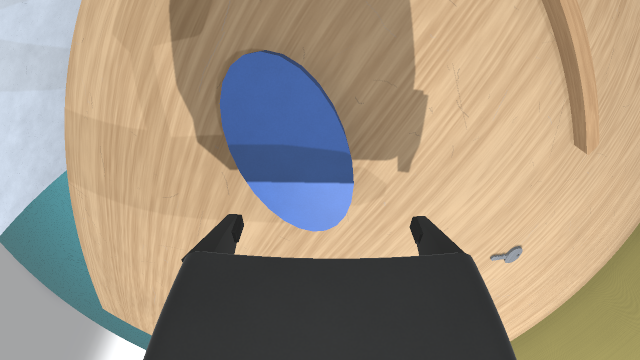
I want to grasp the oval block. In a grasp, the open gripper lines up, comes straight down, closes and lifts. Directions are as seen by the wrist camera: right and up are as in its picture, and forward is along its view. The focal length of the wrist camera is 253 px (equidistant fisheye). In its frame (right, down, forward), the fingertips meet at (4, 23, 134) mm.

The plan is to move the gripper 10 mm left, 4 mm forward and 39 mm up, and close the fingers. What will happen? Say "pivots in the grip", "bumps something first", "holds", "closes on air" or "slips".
holds

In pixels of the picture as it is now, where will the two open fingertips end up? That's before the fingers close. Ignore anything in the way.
(228, 151) and (391, 153)

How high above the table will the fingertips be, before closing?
5 mm

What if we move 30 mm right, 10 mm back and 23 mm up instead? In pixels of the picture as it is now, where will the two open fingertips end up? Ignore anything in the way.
(294, 178) and (465, 180)
